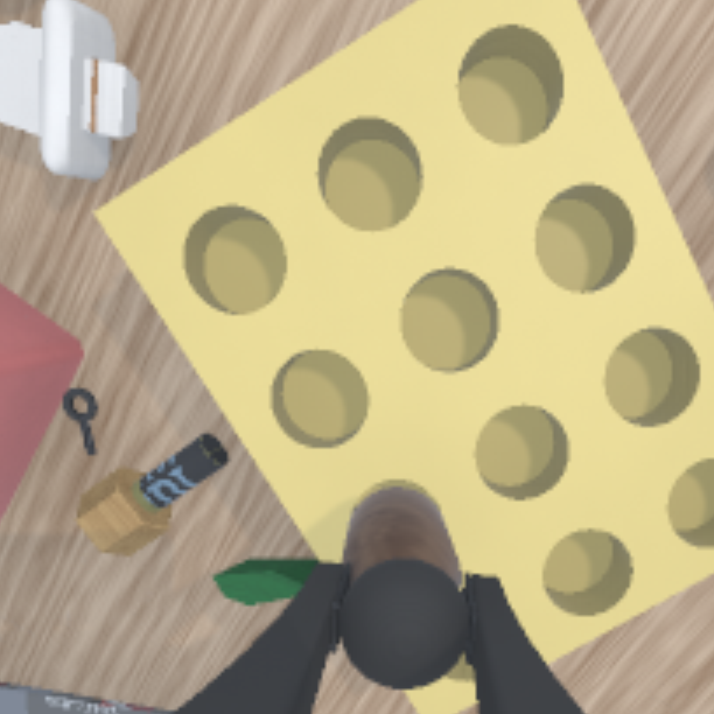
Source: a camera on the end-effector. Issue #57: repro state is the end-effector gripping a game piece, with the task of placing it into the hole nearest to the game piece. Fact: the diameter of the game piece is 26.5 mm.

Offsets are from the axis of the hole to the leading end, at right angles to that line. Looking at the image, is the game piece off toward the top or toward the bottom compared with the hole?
It's off toward the top of the image.
